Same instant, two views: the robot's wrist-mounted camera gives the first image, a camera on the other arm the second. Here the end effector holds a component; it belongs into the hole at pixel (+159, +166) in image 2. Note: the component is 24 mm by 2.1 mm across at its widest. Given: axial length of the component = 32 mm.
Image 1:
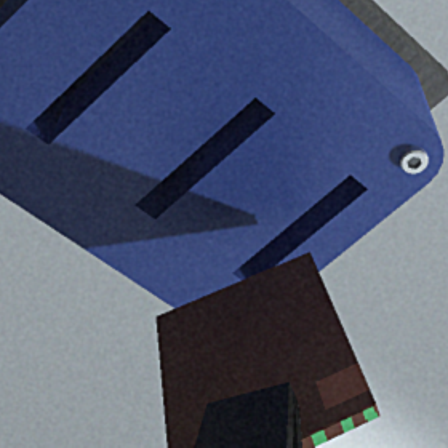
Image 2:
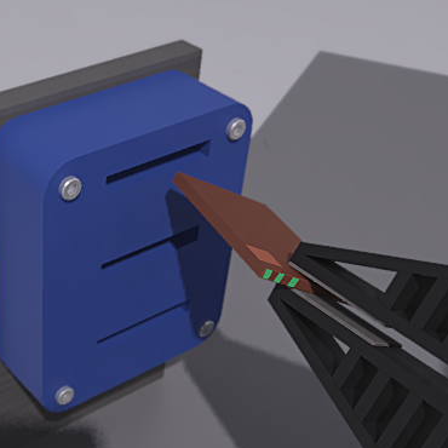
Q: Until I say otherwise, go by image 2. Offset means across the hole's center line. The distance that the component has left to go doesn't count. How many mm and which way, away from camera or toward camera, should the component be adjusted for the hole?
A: 10.0 mm toward the camera.

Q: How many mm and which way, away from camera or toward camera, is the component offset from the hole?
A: 10.0 mm away from the camera.

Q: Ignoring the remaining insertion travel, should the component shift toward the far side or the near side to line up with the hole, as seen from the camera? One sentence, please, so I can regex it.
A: It should shift toward the near side.

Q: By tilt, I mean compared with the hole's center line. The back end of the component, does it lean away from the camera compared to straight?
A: No

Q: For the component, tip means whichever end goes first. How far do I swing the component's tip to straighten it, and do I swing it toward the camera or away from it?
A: 10.8°, toward the camera

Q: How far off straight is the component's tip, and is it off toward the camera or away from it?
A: 10.8°, away from the camera

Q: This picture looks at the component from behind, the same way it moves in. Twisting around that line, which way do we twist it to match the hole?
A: Counterclockwise.

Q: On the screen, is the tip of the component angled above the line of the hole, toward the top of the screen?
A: Yes

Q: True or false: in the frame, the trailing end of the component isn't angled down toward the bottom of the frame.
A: False
